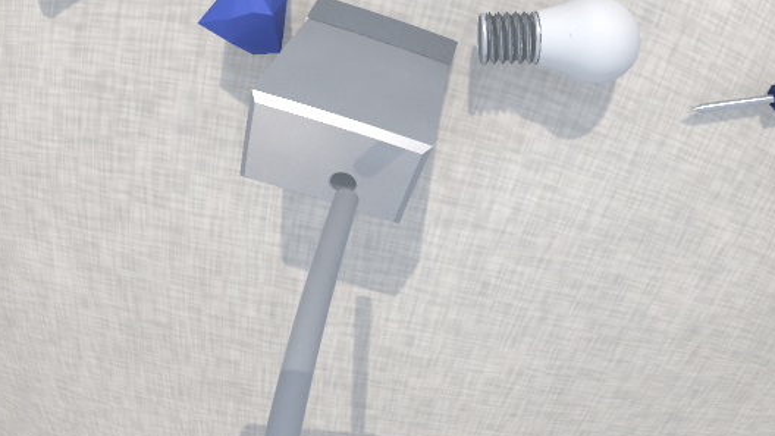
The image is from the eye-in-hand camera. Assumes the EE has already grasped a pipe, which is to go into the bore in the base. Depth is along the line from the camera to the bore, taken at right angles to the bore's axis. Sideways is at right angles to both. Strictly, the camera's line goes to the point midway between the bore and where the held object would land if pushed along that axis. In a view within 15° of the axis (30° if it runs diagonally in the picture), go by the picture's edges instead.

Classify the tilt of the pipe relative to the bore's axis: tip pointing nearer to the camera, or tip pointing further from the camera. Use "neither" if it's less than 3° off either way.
neither
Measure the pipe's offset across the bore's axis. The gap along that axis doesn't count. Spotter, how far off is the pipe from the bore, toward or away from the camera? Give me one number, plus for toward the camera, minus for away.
+2.8 mm
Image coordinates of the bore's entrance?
[342, 183]
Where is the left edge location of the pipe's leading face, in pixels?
[334, 194]
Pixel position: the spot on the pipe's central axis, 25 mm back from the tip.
[323, 274]
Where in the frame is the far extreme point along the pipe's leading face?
[343, 207]
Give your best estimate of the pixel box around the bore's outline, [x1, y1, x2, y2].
[329, 173, 355, 194]
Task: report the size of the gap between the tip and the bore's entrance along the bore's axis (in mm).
8.0
